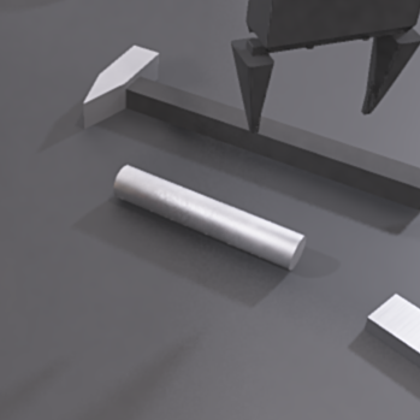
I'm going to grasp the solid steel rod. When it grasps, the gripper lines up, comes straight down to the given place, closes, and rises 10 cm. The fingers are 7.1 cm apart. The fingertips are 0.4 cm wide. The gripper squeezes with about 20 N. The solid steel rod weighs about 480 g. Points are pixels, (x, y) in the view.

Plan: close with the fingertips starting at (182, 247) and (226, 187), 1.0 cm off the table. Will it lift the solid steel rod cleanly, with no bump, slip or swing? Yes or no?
Yes
